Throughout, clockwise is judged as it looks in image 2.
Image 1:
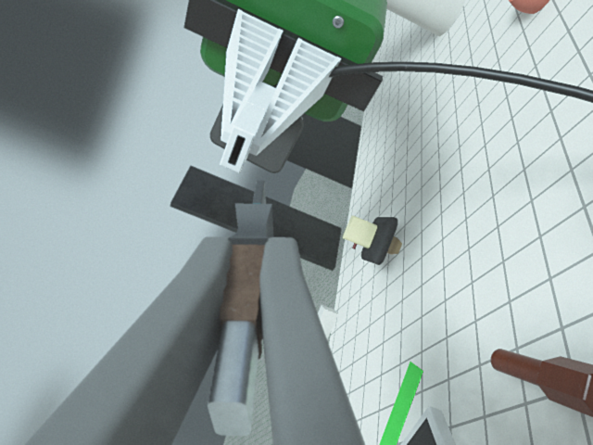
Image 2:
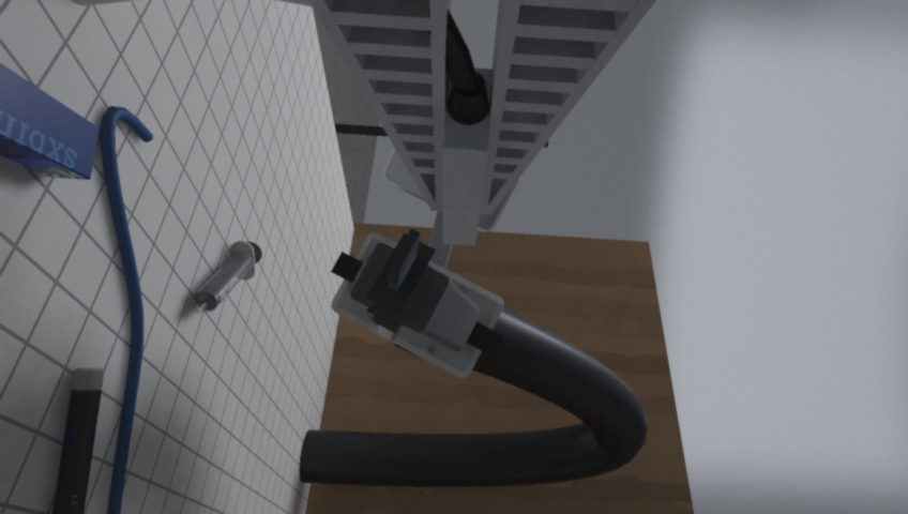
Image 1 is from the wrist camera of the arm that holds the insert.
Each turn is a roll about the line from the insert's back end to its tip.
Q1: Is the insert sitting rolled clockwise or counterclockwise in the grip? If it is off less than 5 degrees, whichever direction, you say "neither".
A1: neither
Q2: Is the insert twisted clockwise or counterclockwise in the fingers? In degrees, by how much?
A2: 0 degrees
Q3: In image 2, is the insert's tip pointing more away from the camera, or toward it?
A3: Toward
